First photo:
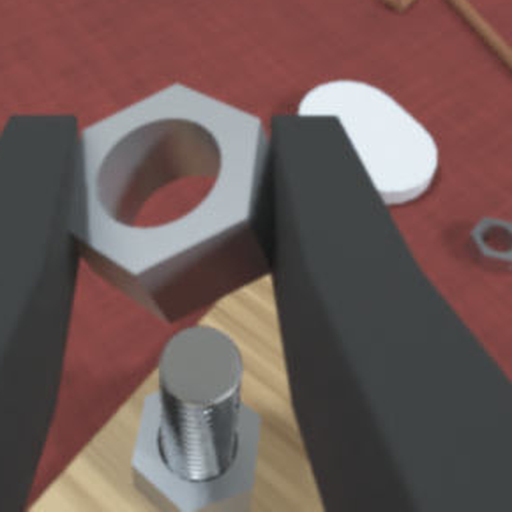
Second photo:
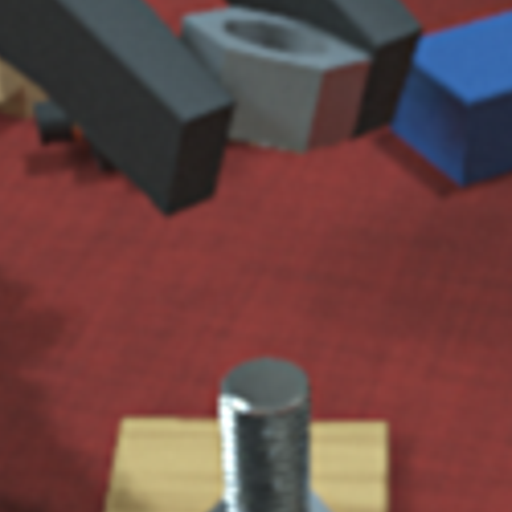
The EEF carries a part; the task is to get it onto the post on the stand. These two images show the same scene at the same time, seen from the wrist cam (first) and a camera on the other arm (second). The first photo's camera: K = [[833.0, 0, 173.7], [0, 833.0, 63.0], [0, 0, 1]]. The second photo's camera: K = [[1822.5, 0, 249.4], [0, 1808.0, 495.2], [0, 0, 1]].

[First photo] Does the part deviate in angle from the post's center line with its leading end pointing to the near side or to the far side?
Far side
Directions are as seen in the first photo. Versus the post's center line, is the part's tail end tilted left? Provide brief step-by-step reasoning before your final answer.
Leading end at (189, 226)
10 mm back along its center line: (158, 171)
If it were straight, that would be at (190, 166)
The difference has a component of 31.8 px left
At about 10.3 px/mm, that's 31.8 / 10.3 = 3.1 mm
Its tail end leans asin(3.1 / 10) = 18° that way, so its leading end points right
Final answer: Yes
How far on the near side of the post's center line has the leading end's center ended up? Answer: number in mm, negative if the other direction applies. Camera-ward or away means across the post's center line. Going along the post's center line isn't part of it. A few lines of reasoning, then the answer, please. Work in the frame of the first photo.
The first photo: leading end at (189, 226), post at (201, 362)
The second photo: leading end at (258, 120), post at (265, 383)
Let g be the gap along the axis, d the offset away from the first photo's camera, and s the offset to the right in the first photo
s ≈ -2.0 mm
In the first photo it looks 13.4 mm out along the axis: 0.44 g + 0.9 d + 0.02 s = 13.4
In the second photo it looks 31.2 mm out along the axis: 0.79 g - 0.51 d - 0.34 s = 31.2
Solving: g = 36.7 mm, d = -3.0 mm
Final answer: 3.0
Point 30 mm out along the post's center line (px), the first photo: (207, 238)
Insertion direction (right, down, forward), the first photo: [0.00, 0.72, 0.69]
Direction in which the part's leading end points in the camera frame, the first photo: [0.31, 0.66, 0.68]
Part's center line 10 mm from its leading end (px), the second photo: (276, 38)
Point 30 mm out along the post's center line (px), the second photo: (260, 184)
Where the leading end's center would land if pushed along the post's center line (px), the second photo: (265, 366)
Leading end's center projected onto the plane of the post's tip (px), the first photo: (185, 383)
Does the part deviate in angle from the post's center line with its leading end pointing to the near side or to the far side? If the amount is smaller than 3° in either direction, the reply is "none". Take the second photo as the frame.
Near side
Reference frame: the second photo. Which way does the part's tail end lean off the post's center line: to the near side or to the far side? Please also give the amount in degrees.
Far side, 12°
